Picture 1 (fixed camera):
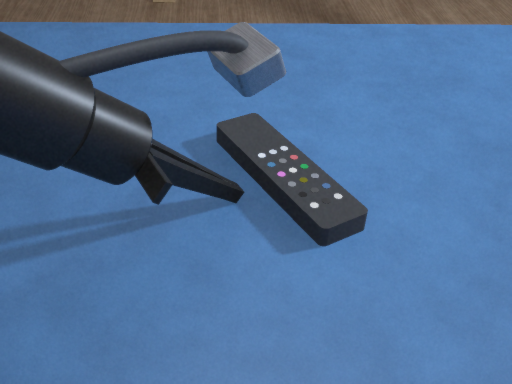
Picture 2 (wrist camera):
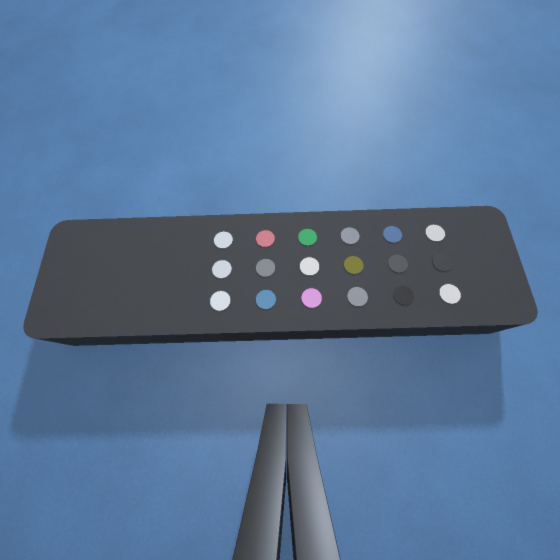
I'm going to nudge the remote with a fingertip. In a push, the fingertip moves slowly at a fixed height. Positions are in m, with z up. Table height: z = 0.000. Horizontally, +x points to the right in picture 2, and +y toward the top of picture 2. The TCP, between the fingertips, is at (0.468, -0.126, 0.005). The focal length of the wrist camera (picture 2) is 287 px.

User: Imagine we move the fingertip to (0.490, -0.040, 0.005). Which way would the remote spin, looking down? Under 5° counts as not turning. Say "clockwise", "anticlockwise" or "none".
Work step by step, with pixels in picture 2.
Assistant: The push goes from (286, 415) to (333, 206).
In picture 2, it goes mostly up.
The center of mass is at (277, 276).
The push's line passes right of the center of mass.
Pushing up, right of the center of mass, turns it counterclockwise.
Answer: anticlockwise

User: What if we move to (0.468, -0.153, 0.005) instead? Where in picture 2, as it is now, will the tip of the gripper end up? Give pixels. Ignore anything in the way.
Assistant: (287, 512)
